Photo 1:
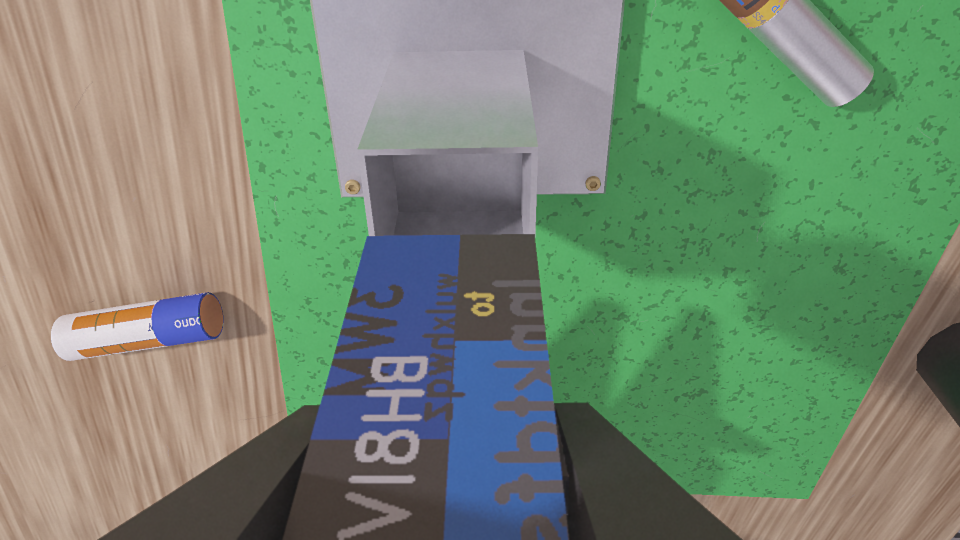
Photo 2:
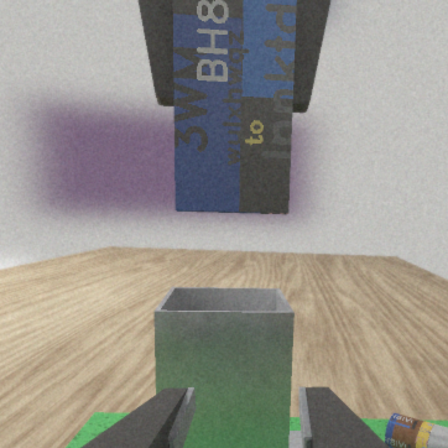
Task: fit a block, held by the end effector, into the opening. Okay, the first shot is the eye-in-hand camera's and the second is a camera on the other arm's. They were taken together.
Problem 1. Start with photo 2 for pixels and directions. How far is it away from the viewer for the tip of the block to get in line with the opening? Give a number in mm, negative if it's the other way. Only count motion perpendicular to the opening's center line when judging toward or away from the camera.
0.9
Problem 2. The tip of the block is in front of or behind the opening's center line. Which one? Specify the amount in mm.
0.9 mm in front
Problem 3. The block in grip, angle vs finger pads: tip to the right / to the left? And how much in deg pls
0 degrees
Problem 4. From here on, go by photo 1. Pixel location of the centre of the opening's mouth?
[451, 225]
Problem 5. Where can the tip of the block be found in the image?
[454, 300]
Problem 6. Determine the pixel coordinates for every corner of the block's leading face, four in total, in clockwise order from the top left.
[369, 236], [532, 234], [528, 356], [386, 357]
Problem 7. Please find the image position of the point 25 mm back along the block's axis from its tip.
[449, 378]
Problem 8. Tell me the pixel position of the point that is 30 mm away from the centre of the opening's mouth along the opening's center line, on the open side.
[445, 294]
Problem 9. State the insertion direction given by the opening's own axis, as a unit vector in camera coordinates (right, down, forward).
[0.01, -0.57, 0.82]
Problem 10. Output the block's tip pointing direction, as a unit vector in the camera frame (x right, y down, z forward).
[0.01, -0.57, 0.82]
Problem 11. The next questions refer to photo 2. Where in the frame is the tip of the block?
[232, 212]
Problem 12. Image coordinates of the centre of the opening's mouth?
[225, 298]
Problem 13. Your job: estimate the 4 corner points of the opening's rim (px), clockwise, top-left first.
[175, 287], [276, 288], [288, 311], [159, 310]
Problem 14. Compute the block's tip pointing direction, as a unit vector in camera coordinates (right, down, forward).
[-0.03, 0.98, 0.19]
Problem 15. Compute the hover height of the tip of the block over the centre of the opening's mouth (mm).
31.0
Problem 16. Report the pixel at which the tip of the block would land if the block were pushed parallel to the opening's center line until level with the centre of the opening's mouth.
[231, 298]
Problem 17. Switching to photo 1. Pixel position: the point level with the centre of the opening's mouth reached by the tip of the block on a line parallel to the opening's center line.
[458, 228]
